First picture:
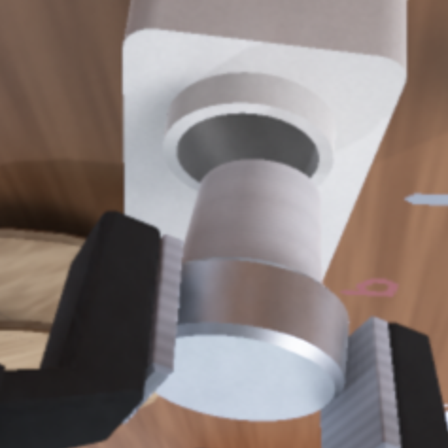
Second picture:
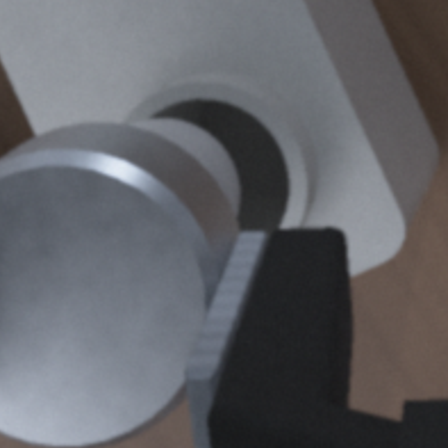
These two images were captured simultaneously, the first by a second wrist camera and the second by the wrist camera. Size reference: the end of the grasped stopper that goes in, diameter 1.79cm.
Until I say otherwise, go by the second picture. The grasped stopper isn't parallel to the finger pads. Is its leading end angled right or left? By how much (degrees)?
0 deg
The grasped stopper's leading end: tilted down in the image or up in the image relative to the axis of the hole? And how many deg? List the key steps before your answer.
Leading end at (163, 194)
20 mm back along its center line: (90, 275)
If it were straight, that would be at (76, 269)
The difference has a component of 5.9 px down in the image
At about 11.56 px/mm, that's 5.9 / 11.56 = 0.5 mm
Its back end leans asin(0.5 / 20) = 1° that way, so its leading end points up in the image
So: 1 deg up
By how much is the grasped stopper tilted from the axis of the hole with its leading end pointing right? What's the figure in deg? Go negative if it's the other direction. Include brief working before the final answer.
Leading end at (163, 194)
20 mm back along its center line: (90, 275)
If it were straight, that would be at (76, 269)
The difference has a component of 14.1 px right
At about 11.39 px/mm, that's 14.1 / 11.39 = 1.2 mm
Its back end leans asin(1.2 / 20) = 3° that way, so its leading end points left
So: -3
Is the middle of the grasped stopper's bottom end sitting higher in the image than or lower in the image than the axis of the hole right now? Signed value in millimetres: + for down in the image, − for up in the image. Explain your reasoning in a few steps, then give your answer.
Leading end at (163, 194), hole at (204, 185)
Gap along the axis ≈ 4.9 mm
Pushed straight in, it lands at (179, 179)
Its miss has a component of 4.9 px up in the image
Scale that way ≈ 9.3 px/mm
Offset = 4.9 / 9.3 = 0.5 mm
So: -0.5
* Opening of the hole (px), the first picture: (247, 157)
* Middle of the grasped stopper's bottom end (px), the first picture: (259, 198)
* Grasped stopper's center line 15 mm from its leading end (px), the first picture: (246, 298)
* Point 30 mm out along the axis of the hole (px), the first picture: (227, 372)
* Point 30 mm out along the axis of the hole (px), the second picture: (79, 300)
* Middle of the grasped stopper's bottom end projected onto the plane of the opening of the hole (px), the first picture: (262, 166)
